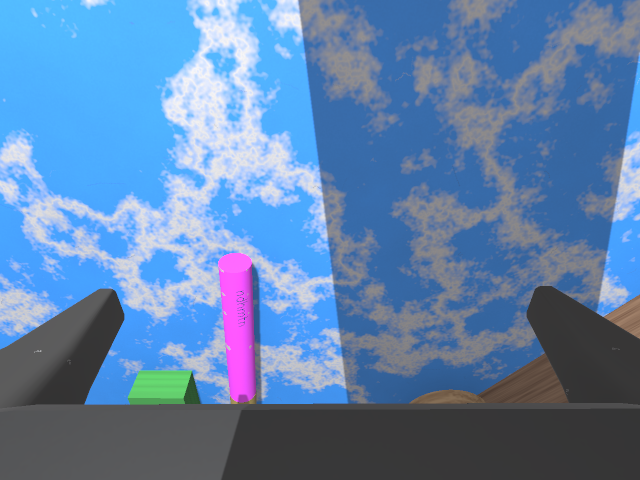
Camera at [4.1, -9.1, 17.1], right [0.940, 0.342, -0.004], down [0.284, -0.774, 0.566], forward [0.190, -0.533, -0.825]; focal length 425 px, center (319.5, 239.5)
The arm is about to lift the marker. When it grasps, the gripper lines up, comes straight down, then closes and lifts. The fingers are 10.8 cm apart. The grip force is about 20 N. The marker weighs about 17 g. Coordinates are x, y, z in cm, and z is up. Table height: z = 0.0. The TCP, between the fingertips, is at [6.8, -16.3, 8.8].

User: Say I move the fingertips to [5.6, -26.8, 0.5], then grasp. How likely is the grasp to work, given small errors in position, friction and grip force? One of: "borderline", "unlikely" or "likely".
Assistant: likely
